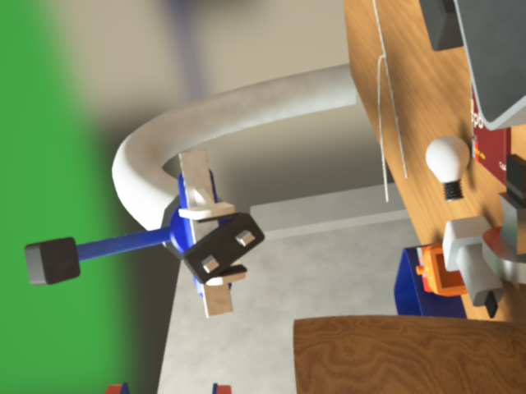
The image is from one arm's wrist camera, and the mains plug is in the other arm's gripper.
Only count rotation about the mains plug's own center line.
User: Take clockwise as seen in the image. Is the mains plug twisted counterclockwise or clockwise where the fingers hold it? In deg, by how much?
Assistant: counterclockwise, 25.9 degrees
